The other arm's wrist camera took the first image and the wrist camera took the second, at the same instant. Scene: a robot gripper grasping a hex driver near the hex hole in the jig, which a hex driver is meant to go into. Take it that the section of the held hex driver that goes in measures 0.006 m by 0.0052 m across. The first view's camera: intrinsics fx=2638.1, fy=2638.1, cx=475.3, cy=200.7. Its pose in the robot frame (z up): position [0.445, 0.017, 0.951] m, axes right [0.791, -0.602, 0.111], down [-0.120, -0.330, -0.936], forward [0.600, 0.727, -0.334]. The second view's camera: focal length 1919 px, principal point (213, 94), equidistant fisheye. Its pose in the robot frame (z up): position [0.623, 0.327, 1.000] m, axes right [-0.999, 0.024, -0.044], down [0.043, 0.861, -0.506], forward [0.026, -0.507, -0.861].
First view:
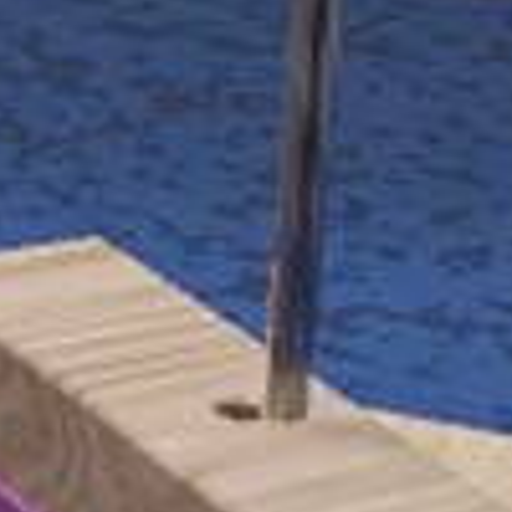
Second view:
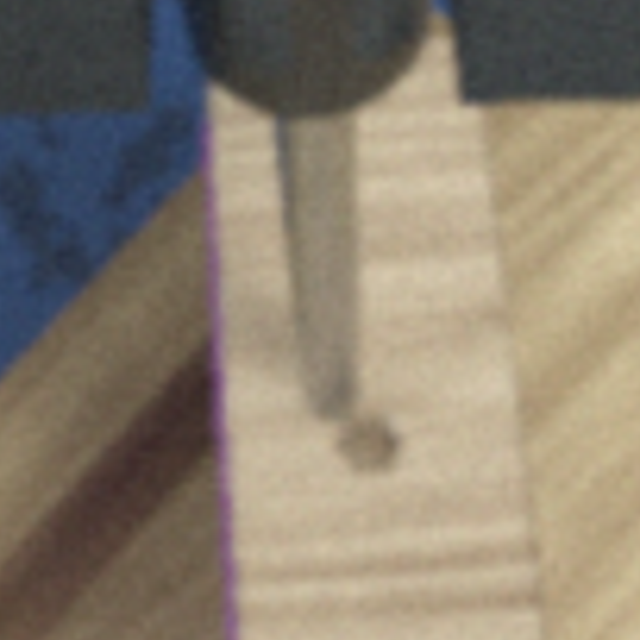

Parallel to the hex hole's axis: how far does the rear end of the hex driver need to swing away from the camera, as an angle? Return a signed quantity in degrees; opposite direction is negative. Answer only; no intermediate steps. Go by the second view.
4
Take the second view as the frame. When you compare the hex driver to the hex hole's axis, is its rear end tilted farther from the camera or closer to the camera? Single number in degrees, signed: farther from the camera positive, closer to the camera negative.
-4
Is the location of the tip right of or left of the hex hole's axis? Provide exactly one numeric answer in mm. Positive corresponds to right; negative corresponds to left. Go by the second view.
-4.3
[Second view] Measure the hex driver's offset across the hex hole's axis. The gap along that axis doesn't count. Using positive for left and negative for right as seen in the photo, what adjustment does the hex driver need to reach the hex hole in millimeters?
-4.3 mm
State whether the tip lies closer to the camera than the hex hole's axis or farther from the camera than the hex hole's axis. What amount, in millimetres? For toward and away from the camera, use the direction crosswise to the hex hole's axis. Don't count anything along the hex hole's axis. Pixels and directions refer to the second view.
4.0 mm farther
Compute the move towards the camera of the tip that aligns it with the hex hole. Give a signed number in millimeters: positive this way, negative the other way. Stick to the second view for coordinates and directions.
4.0
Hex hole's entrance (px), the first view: (239, 408)
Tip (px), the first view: (285, 414)
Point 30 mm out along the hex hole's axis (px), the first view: (259, 178)
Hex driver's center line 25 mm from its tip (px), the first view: (301, 218)
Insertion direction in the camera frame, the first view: [-0.11, 0.94, 0.33]
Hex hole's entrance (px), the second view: (371, 441)
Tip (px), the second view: (331, 400)
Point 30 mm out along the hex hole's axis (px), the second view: (381, 322)
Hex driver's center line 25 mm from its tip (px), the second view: (326, 318)
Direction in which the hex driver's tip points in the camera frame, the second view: [0.07, 0.44, 0.89]
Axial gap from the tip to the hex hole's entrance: 0.3 mm
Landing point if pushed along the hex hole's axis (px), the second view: (331, 401)
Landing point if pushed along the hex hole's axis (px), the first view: (285, 417)
